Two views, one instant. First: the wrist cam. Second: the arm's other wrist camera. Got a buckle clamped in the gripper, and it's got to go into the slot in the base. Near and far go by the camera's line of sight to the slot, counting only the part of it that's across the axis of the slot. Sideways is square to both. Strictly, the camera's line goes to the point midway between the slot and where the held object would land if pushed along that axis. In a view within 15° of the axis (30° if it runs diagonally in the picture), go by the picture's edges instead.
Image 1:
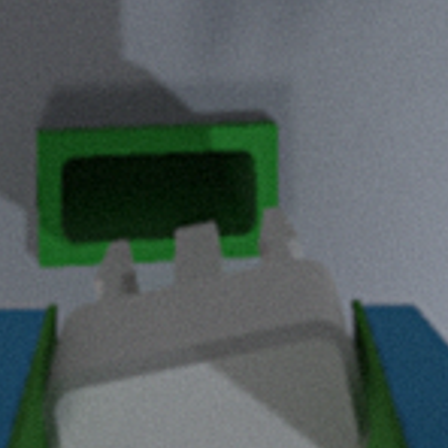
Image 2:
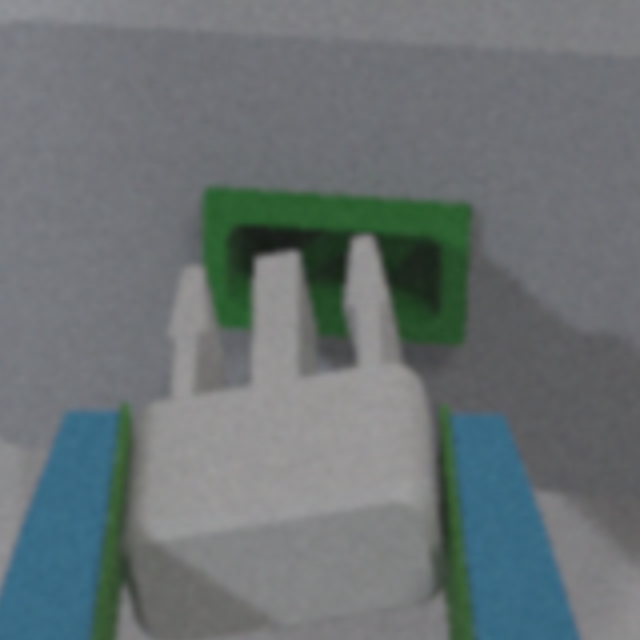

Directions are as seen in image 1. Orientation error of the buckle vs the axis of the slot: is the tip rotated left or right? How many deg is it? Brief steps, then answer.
Tip at (204, 264)
30 mm back along its center line: (205, 381)
If it were straight, that would be at (256, 384)
The difference has a component of 46.0 px left
At about 13.51 px/mm, that's 46.0 / 13.51 = 3.4 mm
Its tail end leans asin(3.4 / 30) = 7° that way, so its tip points right
So: Right, 7°
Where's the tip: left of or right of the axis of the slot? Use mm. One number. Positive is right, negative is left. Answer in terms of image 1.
1.4
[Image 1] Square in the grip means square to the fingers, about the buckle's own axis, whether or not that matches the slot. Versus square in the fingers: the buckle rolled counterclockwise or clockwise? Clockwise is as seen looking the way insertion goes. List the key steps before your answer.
Across its tip, its midline runs from (117, 282) to (290, 245)
Square in the fingers, that would run from (115, 265) to (292, 263)
So it's rolled about 12° counterclockwise
So: Counterclockwise
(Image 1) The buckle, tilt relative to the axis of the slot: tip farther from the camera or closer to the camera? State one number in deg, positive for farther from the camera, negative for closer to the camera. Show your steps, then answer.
Tip at (204, 264)
30 mm back along its center line: (205, 381)
If it were straight, that would be at (256, 384)
The difference has a component of 22.1 px closer to the camera
At about 13.1 px/mm, that's 22.1 / 13.1 = 1.7 mm
Its tail end leans asin(1.7 / 30) = 3° that way, so its tip points farther from the camera
So: 3
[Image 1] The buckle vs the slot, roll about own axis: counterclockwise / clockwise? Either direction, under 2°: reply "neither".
Counterclockwise
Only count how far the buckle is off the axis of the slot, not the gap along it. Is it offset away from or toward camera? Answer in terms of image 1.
Away
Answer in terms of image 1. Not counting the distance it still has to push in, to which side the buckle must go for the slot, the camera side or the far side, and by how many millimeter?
To the camera side, 4.7 mm.
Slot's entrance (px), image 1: (159, 196)
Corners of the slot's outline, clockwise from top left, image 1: (60, 156), (256, 148), (257, 235), (61, 244)
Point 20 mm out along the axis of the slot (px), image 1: (183, 255)
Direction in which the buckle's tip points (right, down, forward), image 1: [0.01, -0.01, 1.00]
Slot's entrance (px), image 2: (333, 272)
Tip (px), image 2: (285, 290)
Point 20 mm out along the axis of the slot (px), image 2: (306, 393)
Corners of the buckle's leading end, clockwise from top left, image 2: (181, 268), (372, 235), (388, 311), (200, 343)
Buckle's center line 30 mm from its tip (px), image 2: (283, 502)
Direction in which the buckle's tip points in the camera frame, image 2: [0.00, -0.34, 0.94]
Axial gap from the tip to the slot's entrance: 10.3 mm
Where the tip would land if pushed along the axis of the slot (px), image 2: (300, 232)
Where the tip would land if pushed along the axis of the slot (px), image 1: (190, 233)
